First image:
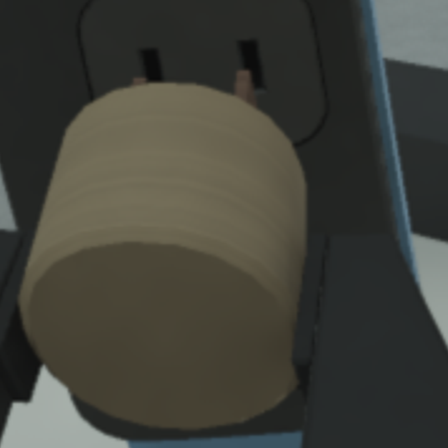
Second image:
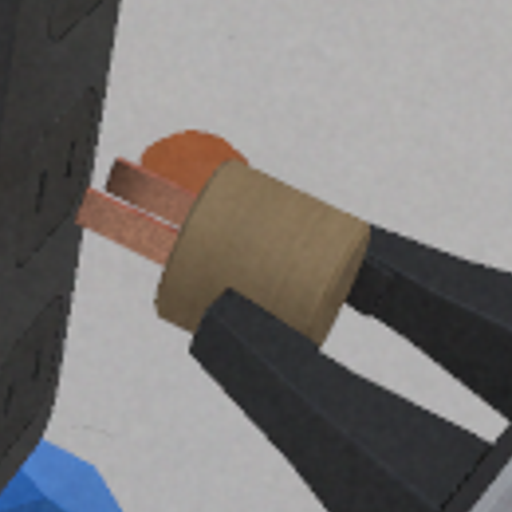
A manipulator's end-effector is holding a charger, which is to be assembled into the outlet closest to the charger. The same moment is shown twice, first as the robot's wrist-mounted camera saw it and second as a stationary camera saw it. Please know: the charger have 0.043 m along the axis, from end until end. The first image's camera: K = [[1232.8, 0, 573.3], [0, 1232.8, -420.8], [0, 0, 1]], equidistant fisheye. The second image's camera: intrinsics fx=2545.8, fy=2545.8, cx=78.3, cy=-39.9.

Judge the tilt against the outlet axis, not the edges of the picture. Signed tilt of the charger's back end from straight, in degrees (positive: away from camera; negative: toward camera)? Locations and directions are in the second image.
+3°

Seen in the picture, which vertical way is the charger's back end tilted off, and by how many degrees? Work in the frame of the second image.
Down, 8°

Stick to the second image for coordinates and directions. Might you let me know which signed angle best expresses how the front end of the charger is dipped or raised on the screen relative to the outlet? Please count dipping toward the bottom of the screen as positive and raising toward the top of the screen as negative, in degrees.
-8°

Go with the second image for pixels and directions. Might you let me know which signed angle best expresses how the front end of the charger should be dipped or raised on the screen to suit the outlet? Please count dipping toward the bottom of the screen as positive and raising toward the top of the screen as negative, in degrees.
+8°
